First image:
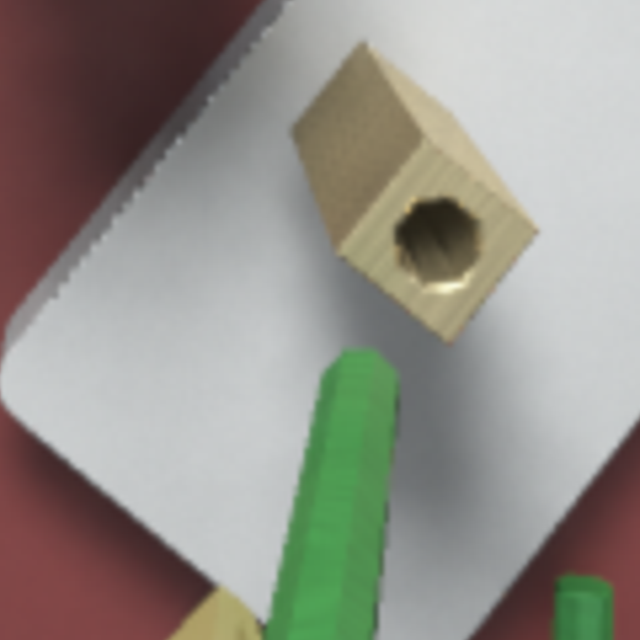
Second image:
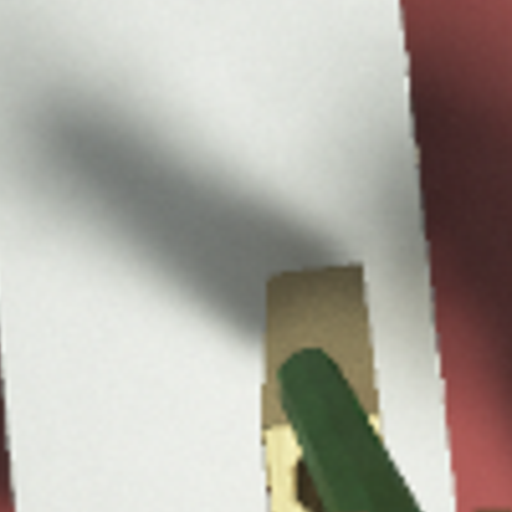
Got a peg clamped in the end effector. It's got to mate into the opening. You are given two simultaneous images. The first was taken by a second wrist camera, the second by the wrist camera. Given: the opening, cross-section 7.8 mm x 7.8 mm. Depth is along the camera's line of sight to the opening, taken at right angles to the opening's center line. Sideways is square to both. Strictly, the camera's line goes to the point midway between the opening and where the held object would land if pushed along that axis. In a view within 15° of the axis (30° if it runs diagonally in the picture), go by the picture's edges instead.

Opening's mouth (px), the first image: (438, 243)
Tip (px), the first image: (360, 388)
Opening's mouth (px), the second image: (326, 481)
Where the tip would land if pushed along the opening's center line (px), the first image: (352, 364)
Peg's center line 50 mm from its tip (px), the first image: (326, 602)
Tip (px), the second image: (308, 381)
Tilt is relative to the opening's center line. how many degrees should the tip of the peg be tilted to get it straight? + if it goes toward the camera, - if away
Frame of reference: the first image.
+5°
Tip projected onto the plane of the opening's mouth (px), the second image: (308, 359)
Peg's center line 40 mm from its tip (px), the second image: (367, 499)
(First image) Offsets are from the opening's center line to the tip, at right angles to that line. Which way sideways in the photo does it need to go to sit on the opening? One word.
right
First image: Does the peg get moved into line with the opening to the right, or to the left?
right
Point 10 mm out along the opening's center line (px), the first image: (454, 271)
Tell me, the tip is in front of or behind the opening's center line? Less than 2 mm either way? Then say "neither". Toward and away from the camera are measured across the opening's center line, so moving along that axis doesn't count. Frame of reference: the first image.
Behind
